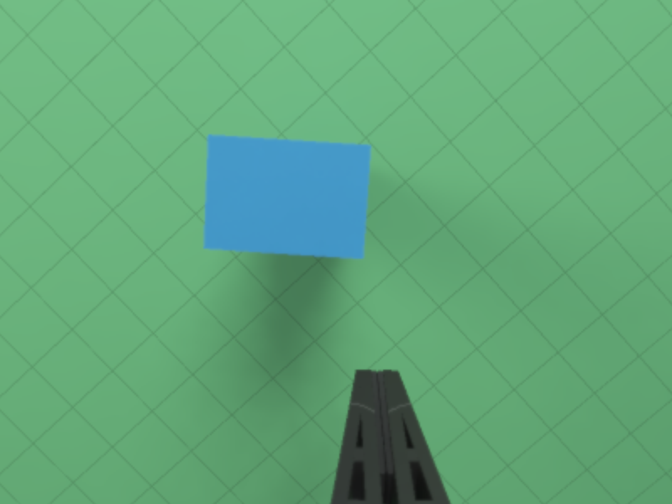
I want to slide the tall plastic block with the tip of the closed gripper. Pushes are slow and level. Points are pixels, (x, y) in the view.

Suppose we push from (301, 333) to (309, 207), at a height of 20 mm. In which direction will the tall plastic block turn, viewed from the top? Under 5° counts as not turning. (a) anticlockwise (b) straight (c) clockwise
b
